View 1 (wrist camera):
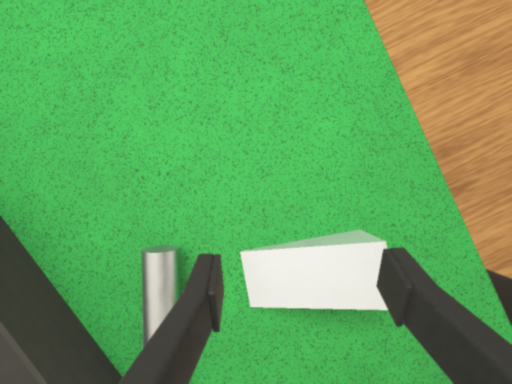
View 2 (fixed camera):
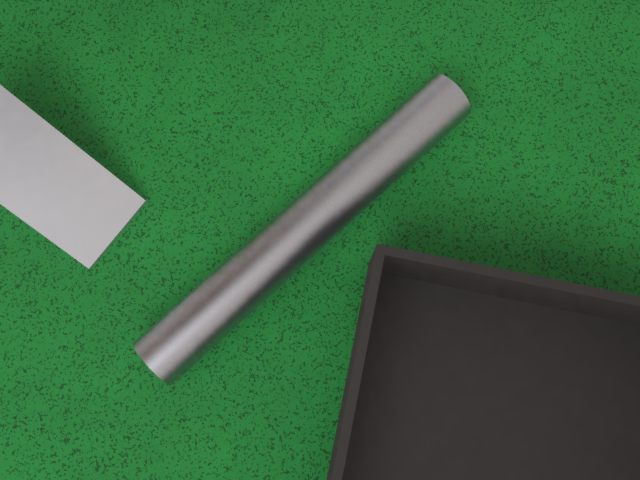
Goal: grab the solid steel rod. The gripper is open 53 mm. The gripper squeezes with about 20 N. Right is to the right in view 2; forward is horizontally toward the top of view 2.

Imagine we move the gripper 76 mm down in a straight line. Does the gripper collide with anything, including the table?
No.
